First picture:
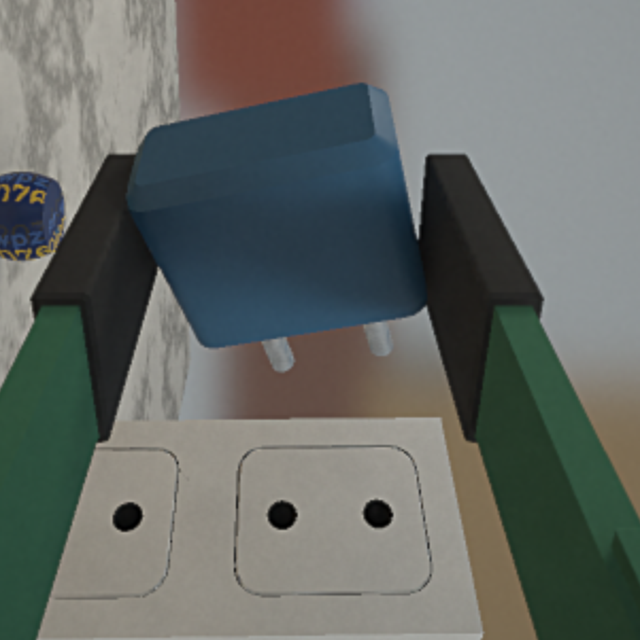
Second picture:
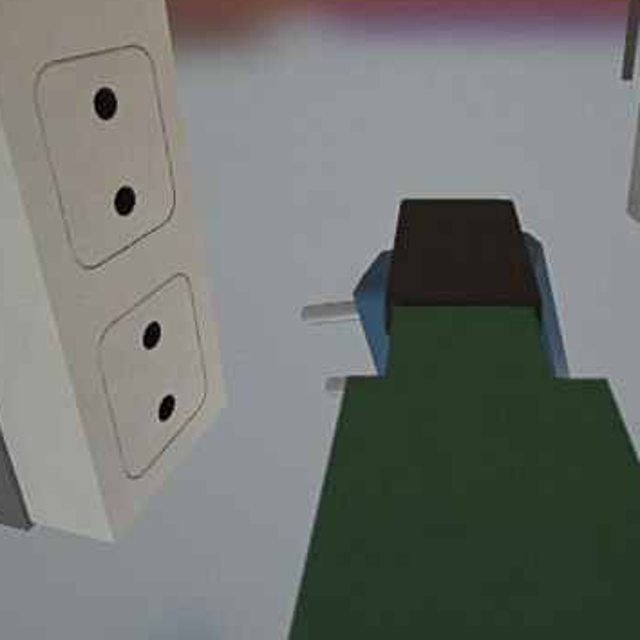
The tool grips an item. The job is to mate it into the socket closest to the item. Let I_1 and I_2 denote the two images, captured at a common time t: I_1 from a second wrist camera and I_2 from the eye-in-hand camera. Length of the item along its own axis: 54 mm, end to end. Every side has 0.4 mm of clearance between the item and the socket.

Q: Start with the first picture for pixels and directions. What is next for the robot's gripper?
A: Tilt the item's tail end 14 deg right and 2 deg away from the camera, pivoting on its tip. Shift the item 1.8 mm right and 15.4 mm towards the camera. Then push it straight in.
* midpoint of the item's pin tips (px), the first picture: (332, 356)
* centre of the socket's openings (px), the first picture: (330, 514)
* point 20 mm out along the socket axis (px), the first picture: (334, 460)
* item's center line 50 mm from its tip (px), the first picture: (261, 154)
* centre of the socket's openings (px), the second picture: (159, 372)
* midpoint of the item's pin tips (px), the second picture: (317, 352)
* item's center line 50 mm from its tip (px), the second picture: (534, 335)
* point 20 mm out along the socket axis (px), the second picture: (242, 387)
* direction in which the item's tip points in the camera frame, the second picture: [-0.93, 0.14, 0.33]
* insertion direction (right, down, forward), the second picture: [-0.97, -0.09, 0.24]
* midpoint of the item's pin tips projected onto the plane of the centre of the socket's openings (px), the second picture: (200, 333)
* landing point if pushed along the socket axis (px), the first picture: (326, 443)
